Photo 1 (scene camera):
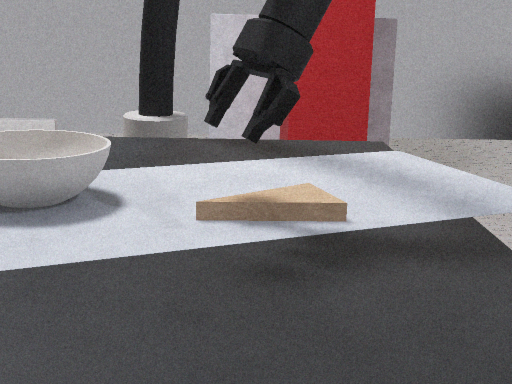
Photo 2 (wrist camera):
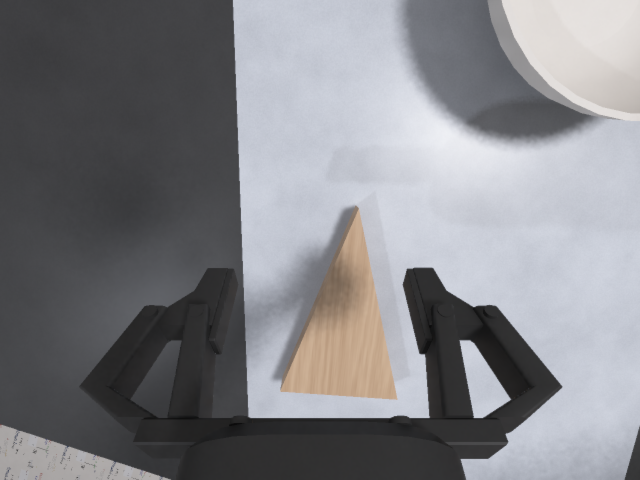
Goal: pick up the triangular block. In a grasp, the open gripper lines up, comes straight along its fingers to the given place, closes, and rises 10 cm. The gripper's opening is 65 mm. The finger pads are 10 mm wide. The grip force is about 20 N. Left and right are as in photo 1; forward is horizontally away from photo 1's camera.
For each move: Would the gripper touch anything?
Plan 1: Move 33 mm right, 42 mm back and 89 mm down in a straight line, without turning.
Yes.
